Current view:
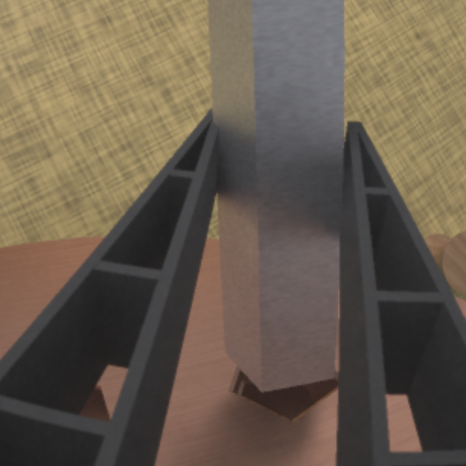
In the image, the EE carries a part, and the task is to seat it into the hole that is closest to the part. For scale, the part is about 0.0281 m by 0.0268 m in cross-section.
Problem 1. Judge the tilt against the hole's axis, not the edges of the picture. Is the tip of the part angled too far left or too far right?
Too far right
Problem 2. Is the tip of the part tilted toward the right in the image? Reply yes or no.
yes
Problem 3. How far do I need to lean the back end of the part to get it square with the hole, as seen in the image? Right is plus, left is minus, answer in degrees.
6°
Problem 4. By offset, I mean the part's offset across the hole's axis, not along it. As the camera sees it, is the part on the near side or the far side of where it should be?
the near side
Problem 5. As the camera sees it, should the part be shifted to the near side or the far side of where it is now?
the far side
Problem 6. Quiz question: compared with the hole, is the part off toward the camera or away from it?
Toward it
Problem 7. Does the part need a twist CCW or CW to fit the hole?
It needs a 28° twist CCW.
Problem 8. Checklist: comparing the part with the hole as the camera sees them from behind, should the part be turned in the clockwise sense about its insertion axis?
No
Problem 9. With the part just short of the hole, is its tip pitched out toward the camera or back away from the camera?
Out toward the camera
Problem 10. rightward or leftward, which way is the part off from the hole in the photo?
leftward
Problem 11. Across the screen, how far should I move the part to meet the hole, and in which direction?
0.9 mm to the right
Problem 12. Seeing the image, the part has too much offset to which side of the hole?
The left
